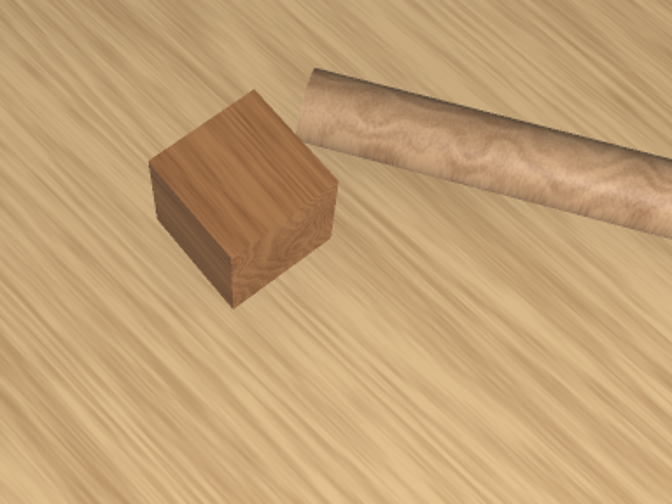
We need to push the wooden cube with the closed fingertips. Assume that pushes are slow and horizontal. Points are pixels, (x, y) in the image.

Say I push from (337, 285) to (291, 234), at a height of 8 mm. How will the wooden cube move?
It slides, and turns counterclockwise by about 25° (seen from above).
